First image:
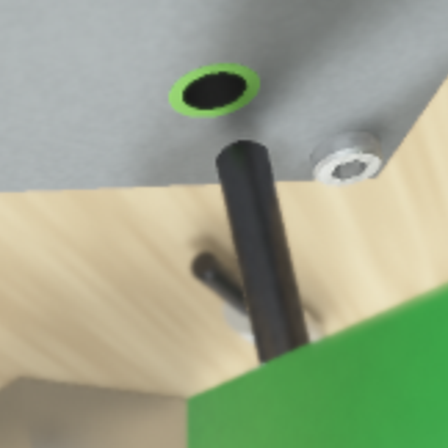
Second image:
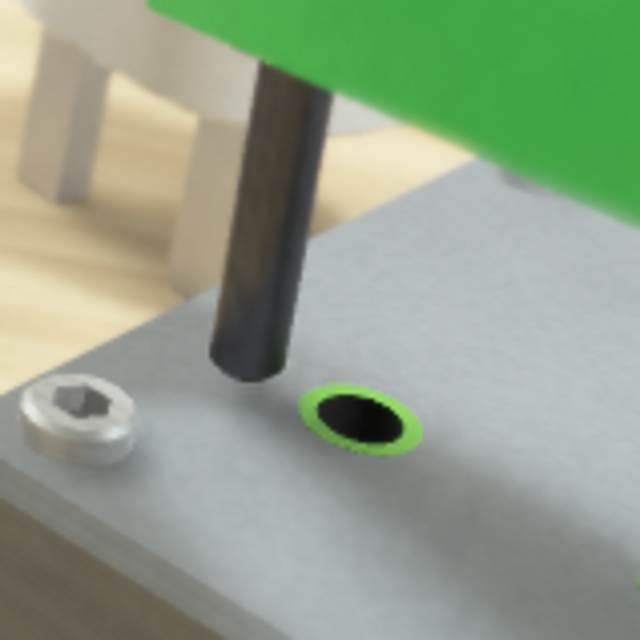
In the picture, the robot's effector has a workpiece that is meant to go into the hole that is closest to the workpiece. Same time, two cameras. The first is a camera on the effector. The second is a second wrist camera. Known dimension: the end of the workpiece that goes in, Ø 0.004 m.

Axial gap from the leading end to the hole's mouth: 1 mm
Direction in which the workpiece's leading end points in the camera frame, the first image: [-0.20, -0.96, 0.22]
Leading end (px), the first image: [240, 149]
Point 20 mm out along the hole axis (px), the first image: [271, 354]
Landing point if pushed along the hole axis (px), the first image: [236, 133]

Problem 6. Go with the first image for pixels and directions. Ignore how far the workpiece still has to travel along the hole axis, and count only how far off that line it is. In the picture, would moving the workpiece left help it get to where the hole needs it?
Yes

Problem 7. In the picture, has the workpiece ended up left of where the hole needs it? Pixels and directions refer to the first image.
No
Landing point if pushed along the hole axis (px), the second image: [240, 392]
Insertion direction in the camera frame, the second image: [-0.19, 0.95, 0.26]
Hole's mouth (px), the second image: [360, 419]

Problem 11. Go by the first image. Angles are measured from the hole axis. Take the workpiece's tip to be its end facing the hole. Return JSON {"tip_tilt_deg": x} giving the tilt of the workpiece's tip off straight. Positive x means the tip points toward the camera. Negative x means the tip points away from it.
{"tip_tilt_deg": 2.2}

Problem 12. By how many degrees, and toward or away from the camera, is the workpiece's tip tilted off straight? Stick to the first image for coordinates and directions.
2.2 degrees, toward the camera.
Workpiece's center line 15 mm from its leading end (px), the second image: [293, 97]
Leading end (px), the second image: [245, 368]

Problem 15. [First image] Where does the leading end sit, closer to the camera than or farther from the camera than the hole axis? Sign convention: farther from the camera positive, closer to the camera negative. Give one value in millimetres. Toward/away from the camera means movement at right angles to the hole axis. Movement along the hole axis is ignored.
+6

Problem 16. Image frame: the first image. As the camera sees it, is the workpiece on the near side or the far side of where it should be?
the far side
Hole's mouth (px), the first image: [214, 90]

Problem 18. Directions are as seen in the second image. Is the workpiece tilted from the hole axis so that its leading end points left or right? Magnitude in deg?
Right, 2.2°

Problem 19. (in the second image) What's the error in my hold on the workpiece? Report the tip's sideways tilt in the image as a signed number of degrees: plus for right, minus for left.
2.2°
